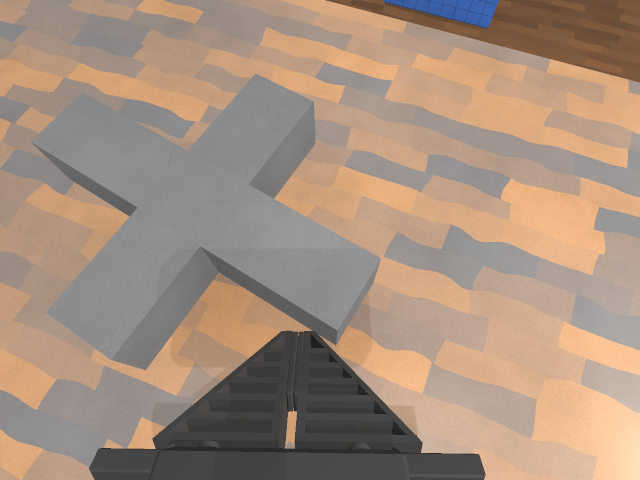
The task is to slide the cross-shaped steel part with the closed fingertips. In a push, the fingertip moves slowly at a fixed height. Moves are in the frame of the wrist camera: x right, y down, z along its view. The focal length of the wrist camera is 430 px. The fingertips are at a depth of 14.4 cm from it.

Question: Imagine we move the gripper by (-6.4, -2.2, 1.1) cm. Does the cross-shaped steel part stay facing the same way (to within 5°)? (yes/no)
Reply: no

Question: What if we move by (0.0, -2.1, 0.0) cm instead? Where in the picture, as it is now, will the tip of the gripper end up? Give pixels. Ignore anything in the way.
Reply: (298, 278)

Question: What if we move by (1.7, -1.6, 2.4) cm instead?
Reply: (344, 283)
